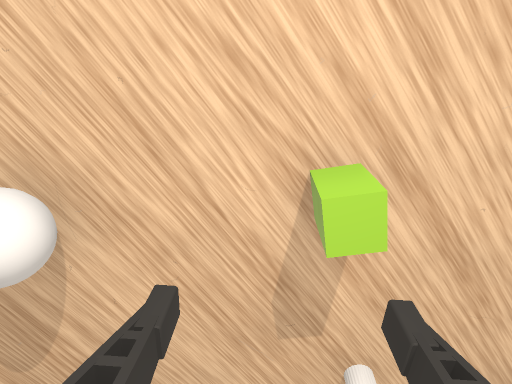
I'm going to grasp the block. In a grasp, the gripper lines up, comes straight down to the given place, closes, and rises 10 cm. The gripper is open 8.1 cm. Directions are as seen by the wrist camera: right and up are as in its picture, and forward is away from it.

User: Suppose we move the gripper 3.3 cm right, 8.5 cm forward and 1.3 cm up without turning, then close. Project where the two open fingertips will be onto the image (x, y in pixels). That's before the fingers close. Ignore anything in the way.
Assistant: (259, 236) and (379, 243)

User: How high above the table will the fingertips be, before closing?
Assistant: 2.1 cm

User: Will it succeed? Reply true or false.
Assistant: false
